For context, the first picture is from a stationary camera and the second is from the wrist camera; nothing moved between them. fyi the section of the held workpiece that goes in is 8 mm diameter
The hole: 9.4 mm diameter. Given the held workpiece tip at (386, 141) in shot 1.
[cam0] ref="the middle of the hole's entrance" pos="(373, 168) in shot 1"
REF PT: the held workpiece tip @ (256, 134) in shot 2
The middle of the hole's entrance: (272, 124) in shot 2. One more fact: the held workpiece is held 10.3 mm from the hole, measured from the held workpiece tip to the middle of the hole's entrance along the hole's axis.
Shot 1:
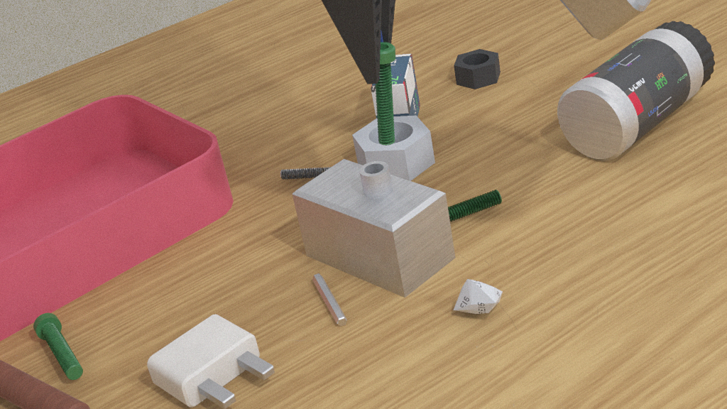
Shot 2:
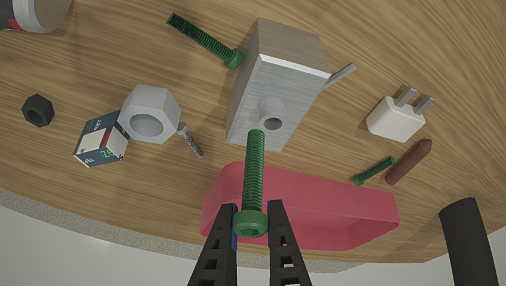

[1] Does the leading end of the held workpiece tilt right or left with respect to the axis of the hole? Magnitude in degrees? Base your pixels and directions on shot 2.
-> right, 3 degrees
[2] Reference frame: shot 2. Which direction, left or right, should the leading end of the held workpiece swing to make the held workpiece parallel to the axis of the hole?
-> left
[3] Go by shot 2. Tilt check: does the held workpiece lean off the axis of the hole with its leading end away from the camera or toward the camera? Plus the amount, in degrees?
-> away, 5 degrees
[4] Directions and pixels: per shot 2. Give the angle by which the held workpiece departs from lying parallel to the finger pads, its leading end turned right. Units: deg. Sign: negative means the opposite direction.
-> 2
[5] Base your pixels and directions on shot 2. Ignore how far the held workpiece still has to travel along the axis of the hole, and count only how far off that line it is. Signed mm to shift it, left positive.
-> -8.1 mm
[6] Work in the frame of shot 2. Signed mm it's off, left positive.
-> 8.1 mm
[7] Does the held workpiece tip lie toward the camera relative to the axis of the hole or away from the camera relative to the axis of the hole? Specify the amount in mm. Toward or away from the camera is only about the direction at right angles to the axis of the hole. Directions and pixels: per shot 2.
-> toward, 5.0 mm
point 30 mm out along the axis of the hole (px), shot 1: (363, 112)
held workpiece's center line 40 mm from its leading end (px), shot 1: (382, 63)
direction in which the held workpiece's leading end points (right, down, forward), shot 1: [0.06, 0.85, 0.52]
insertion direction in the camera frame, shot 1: [0.17, 0.84, 0.52]
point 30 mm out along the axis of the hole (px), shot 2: (275, 176)
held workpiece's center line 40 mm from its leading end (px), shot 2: (251, 212)
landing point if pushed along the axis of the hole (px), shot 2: (256, 117)
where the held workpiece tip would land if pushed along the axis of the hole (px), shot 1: (390, 160)
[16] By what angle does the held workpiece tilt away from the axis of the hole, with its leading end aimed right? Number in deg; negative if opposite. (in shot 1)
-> -6
